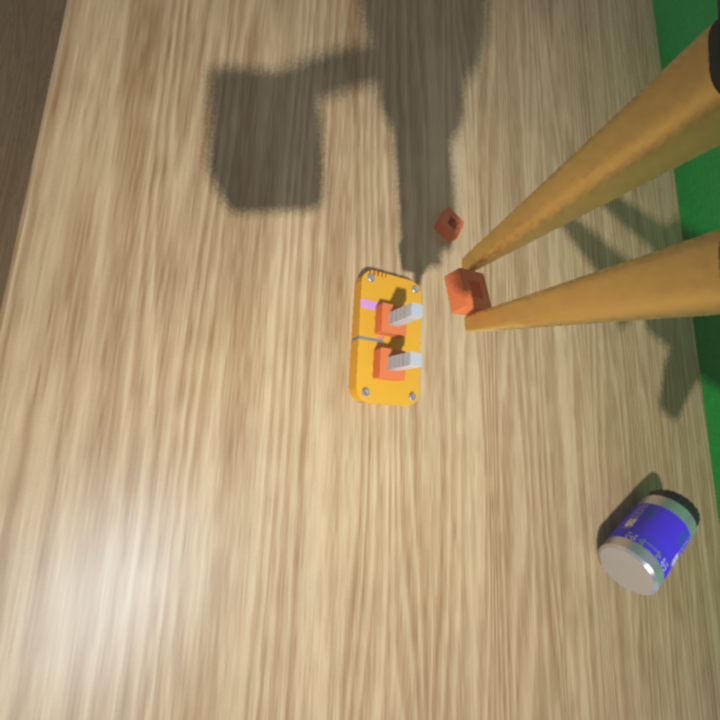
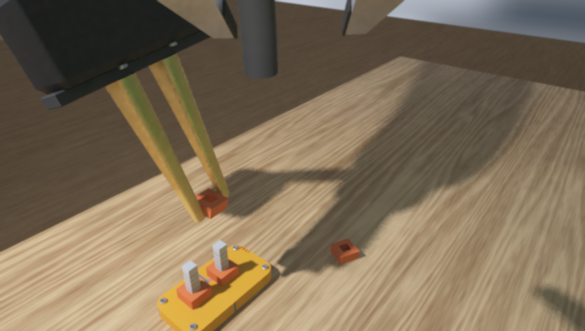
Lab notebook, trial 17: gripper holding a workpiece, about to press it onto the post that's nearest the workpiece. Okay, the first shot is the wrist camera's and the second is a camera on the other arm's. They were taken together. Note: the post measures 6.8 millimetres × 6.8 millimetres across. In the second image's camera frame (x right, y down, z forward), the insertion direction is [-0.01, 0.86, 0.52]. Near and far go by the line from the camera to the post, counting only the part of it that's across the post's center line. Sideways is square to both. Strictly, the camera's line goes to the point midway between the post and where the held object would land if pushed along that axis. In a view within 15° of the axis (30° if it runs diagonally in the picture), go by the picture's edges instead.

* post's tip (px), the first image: (417, 309)
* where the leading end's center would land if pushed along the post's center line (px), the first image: (414, 315)
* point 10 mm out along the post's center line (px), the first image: (429, 304)
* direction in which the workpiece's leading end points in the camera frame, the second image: [-0.18, 0.86, 0.48]
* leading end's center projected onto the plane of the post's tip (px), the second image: (214, 246)

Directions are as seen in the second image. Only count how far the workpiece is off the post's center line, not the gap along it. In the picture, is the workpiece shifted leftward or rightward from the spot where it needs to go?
It's shifted leftward.

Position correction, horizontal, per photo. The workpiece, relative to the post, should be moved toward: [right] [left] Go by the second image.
Right
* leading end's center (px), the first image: (460, 297)
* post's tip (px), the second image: (219, 244)
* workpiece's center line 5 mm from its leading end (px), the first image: (470, 292)
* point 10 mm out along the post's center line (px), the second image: (218, 233)
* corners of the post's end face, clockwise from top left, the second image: (212, 245), (219, 240), (226, 244), (219, 249)
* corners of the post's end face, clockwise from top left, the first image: (411, 302), (422, 304), (422, 317), (411, 315)
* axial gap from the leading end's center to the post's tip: 32.1 mm
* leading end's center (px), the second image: (209, 208)

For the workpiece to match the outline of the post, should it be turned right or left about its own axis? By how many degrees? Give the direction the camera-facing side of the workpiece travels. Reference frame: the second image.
left, 9°

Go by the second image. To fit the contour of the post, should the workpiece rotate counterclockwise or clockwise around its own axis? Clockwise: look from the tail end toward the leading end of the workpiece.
clockwise

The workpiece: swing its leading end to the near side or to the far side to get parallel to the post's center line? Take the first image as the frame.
far side

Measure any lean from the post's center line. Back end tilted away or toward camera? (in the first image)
away
